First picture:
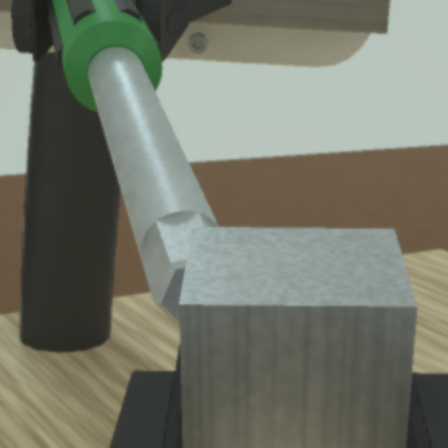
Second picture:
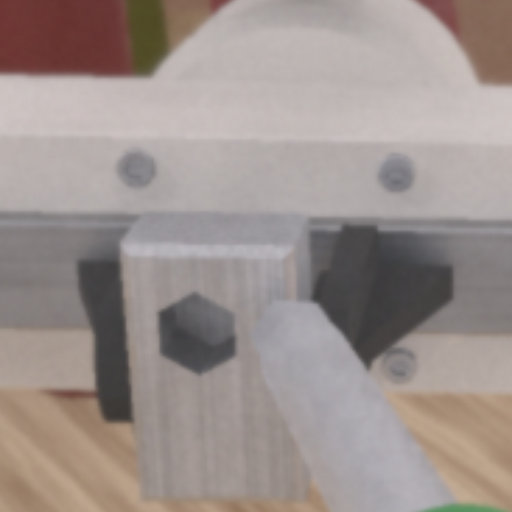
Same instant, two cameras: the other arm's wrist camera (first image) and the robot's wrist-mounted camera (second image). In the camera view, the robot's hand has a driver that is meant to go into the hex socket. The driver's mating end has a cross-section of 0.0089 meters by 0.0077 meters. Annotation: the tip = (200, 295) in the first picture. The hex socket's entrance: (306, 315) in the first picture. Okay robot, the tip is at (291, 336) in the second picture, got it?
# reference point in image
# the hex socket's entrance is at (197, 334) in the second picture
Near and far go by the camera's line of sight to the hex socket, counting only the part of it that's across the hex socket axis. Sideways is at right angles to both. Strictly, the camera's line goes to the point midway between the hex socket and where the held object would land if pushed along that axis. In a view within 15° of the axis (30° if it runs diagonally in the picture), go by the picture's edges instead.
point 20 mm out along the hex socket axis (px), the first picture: (299, 230)
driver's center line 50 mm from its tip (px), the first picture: (134, 122)
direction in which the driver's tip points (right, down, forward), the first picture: [0.25, 0.43, -0.87]
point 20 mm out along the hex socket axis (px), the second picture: (165, 394)
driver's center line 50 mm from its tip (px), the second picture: (380, 488)
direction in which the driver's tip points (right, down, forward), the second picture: [-0.29, -0.36, 0.89]
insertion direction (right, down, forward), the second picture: [-0.05, -0.41, 0.91]
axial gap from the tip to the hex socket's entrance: 2.6 mm
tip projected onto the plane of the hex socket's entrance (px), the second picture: (294, 329)
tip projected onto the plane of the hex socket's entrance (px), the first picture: (198, 307)

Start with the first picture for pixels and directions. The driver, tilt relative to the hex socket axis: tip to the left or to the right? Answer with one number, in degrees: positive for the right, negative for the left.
14

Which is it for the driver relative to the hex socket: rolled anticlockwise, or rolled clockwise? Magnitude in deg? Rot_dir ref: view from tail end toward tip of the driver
anticlockwise, 23 degrees

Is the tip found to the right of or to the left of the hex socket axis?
left

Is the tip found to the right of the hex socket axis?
no

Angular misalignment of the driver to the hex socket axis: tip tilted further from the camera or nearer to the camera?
further

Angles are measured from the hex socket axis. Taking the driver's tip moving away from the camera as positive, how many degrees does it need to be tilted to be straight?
-2°
